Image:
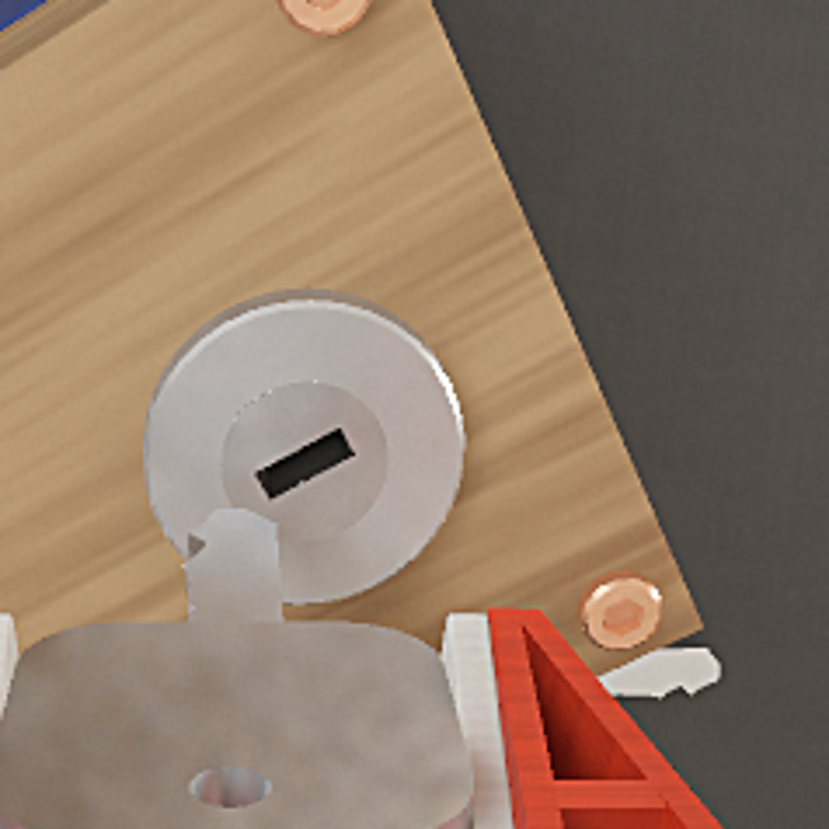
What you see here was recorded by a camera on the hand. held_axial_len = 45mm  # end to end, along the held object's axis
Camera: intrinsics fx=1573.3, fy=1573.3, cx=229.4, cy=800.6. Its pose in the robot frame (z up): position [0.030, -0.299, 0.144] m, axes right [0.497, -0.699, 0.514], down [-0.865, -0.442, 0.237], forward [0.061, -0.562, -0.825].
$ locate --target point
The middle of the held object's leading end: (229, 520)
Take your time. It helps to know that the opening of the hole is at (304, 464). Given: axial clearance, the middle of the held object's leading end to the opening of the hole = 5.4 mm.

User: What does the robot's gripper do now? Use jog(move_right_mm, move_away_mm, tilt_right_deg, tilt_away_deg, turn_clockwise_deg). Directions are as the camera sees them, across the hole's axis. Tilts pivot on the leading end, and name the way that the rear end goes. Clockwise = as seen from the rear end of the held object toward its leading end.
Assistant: jog(6.0, -1.1, 2, 4, -29)

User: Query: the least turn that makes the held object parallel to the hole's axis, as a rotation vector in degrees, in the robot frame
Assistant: [3, -1, 2]

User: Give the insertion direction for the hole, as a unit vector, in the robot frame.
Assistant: [0.52, -0.19, -0.83]

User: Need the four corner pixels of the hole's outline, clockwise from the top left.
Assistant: (253, 473), (340, 426), (355, 454), (269, 500)

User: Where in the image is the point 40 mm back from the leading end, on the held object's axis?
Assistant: (229, 809)

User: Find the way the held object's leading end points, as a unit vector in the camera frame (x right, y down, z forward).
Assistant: [0.00, -0.52, 0.86]
